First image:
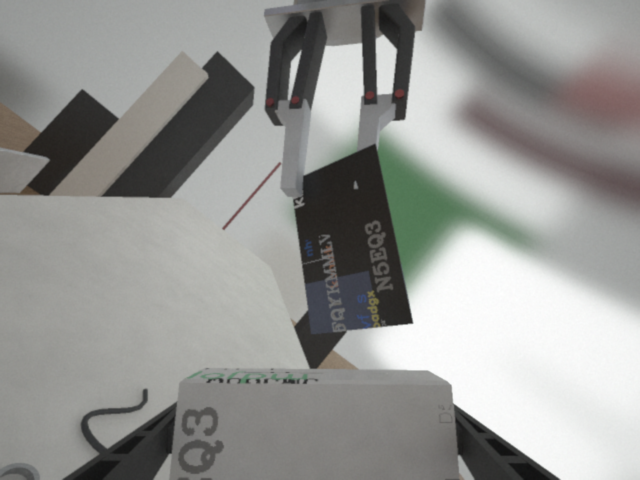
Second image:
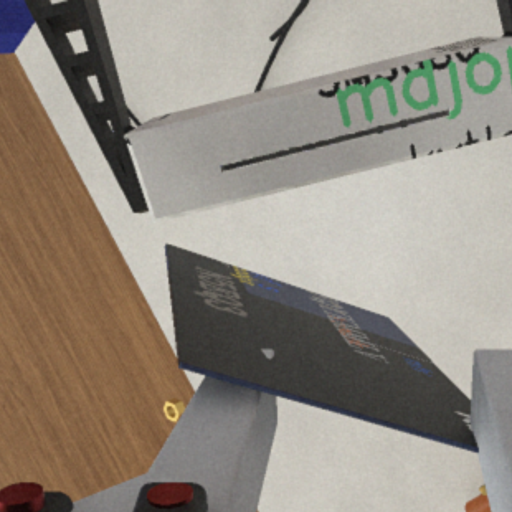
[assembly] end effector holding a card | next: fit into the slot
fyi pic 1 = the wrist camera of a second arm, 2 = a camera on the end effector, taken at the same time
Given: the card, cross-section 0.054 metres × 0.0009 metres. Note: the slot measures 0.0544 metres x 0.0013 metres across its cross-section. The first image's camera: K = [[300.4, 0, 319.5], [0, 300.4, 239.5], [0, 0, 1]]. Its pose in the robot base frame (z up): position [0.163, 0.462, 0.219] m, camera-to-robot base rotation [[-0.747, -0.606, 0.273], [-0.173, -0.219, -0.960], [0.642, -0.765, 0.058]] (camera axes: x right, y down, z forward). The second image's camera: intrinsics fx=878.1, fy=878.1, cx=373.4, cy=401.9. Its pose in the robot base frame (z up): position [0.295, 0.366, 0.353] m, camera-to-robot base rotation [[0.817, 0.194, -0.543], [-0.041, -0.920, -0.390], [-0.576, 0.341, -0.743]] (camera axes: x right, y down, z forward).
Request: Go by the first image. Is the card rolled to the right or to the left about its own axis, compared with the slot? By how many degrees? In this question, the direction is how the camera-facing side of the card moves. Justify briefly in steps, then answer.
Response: Across its tip, its midline runs from [313, 333] to [410, 324]
Matched to the slot, that would run from [303, 338] to [410, 321]
So it's rolled about 35° to the left
Answer: left, 35°
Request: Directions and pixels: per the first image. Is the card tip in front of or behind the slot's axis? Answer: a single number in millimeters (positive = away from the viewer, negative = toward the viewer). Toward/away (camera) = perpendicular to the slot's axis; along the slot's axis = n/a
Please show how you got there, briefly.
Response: Tip at [357, 329], slot at [315, 372]
Gap along the axis ≈ 14.1 mm
Pushed straight in, it lands at [358, 361]
Its miss has a component of 12.3 px away from the viewer
Scale that way ≈ 0.45 px/mm
Offset = 12.3 / 0.45 = 27.3 mm
Answer: 27.3
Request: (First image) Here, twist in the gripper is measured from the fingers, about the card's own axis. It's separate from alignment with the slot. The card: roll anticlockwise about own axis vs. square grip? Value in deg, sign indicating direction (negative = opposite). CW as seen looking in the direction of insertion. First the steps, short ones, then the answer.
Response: Across its tip, its midline runs from [313, 333] to [410, 324]
Square in the fingers, that would run from [305, 336] to [413, 322]
So it's rolled about 22° clockwise
Answer: -22
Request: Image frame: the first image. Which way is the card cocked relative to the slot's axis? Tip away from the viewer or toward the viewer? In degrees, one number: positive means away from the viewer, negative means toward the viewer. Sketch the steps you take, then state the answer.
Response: Tip at [357, 329]
50 mm back along its center line: [340, 228]
If it were straight, that would be at [355, 227]
The difference has a component of 0.3 px toward the viewer
At about 0.51 px/mm, that's 0.3 / 0.51 = 0.6 mm
Its rear end leans asin(0.6 / 50) = 1° that way, so its tip points away from the viewer
Answer: 1
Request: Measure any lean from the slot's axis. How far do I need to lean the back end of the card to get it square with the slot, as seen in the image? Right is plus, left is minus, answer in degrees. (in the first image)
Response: 9°
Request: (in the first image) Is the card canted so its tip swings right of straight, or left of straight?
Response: Right
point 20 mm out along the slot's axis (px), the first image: [315, 318]
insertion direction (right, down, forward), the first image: [-0.01, 0.98, -0.22]
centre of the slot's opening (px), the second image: [335, 140]
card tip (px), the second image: [281, 283]
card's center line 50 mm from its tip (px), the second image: [321, 345]
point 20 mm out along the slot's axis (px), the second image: [339, 151]
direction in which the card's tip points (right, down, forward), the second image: [-0.24, -0.34, 0.91]
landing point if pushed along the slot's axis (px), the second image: [282, 268]
